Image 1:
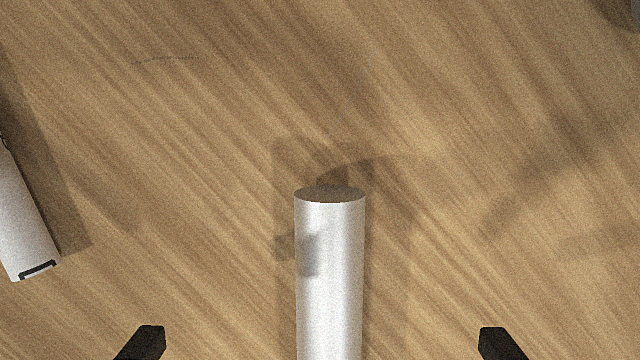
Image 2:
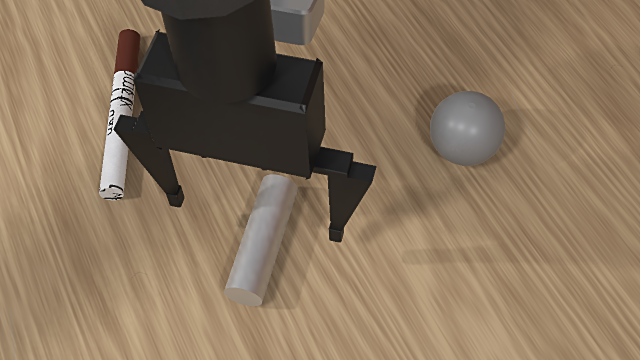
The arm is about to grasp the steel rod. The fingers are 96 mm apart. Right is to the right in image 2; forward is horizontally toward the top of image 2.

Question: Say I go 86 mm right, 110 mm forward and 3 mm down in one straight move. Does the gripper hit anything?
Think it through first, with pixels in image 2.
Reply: Path of the gripper's tip: (255, 218) to (386, 79)
Height above the table: 35 mm to 32 mm
After 100 mm, a finger hits the ball at (434, 127).
Answer: Yes
